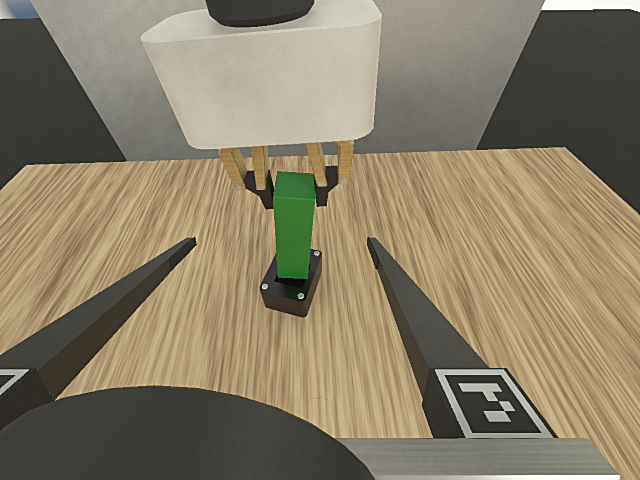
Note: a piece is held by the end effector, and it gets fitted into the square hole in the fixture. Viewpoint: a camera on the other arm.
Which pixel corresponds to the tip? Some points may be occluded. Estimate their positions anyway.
(293, 266)

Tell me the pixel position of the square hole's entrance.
(292, 273)

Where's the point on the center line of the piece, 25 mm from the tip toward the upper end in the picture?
(294, 251)

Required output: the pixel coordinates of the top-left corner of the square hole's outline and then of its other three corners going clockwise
(284, 258), (310, 264), (301, 288), (273, 281)

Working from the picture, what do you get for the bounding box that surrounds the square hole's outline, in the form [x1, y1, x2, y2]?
[273, 258, 310, 288]

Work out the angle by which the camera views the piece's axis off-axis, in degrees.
33

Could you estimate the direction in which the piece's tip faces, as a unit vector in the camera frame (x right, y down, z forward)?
[-0.08, 0.62, 0.78]

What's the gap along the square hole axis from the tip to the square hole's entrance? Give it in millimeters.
10.6 mm

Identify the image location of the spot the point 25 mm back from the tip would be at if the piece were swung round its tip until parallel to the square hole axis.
(291, 250)

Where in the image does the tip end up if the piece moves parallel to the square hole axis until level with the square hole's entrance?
(294, 272)

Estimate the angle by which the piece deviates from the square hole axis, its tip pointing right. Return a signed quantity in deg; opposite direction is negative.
-5

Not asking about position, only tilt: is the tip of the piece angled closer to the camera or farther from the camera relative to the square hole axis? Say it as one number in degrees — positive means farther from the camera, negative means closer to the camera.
+2

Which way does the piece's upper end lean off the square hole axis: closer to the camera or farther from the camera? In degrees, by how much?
2° closer

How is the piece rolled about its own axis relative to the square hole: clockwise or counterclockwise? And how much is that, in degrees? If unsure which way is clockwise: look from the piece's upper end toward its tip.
16° counterclockwise

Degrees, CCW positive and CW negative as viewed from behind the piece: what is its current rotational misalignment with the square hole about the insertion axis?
16°
